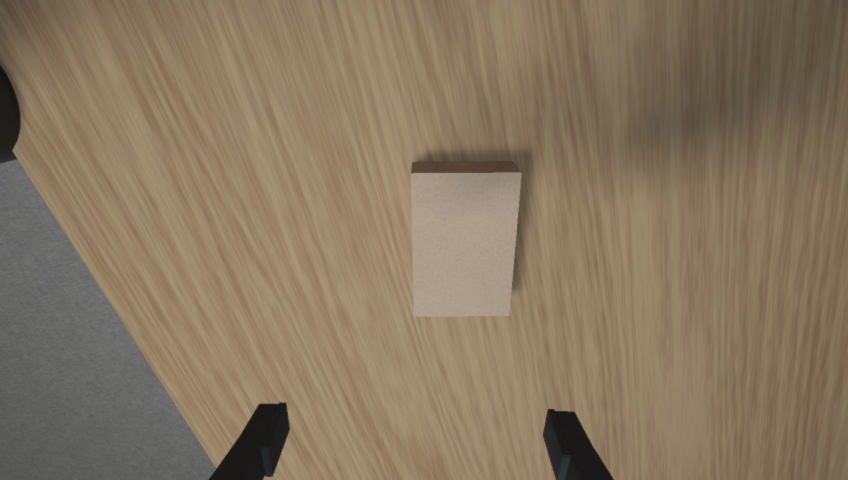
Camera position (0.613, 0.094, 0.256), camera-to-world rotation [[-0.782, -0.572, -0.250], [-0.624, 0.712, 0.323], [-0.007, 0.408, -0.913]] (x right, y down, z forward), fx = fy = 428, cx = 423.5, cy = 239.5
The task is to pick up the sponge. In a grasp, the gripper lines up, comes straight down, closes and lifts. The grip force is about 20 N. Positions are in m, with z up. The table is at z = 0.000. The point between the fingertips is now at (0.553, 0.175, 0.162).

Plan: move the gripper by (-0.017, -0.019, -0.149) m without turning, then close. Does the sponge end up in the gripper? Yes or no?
Yes

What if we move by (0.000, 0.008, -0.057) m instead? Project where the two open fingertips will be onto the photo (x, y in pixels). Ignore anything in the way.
(319, 319) and (498, 324)

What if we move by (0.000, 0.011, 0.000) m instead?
(269, 436) and (518, 442)

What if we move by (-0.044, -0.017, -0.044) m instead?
(436, 357) and (624, 362)
